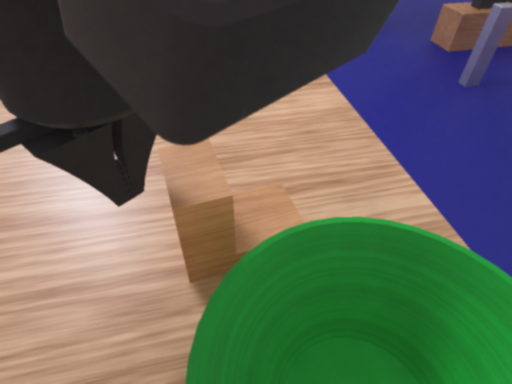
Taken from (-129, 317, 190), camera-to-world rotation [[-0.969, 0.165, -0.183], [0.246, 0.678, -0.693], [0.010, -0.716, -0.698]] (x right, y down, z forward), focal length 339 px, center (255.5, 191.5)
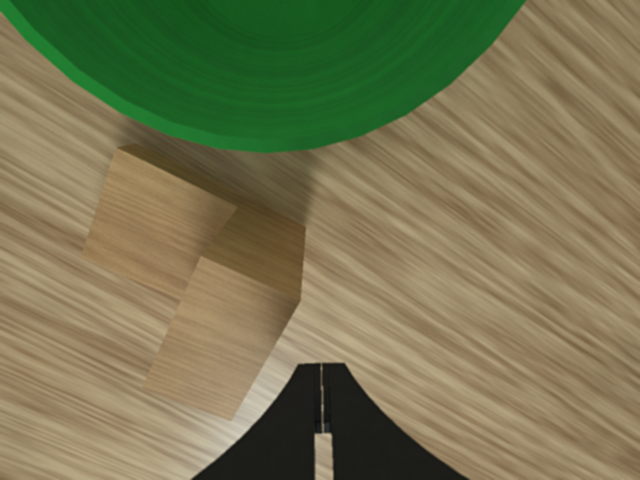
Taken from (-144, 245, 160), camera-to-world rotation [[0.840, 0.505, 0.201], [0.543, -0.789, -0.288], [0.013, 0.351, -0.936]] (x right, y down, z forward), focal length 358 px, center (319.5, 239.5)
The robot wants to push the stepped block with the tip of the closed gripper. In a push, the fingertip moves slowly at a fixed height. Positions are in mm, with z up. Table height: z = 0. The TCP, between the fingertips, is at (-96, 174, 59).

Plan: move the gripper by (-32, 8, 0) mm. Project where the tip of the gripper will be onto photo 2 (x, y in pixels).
(252, 308)

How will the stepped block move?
It slides, and turns counterclockwise by about 15° (seen from above).

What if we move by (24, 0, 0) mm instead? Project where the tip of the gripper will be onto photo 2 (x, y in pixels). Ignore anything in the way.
(377, 396)

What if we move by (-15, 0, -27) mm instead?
(289, 306)

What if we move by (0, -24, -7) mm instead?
(287, 397)

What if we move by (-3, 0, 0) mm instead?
(314, 364)

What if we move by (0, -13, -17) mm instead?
(302, 360)

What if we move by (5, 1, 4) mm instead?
(334, 380)

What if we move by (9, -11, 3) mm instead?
(324, 405)

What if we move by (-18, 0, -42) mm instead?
(285, 285)
